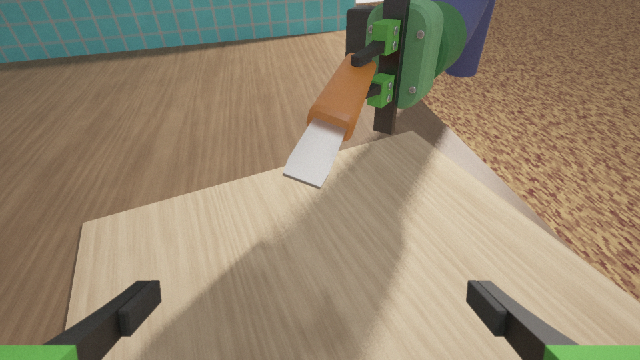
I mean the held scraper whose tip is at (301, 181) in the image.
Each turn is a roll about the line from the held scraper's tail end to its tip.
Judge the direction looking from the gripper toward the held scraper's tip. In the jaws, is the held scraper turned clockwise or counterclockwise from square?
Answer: Counterclockwise
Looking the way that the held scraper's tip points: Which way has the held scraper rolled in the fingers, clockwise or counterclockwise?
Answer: Counterclockwise
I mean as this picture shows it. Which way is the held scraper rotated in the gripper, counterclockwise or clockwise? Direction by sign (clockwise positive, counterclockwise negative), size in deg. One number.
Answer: 17
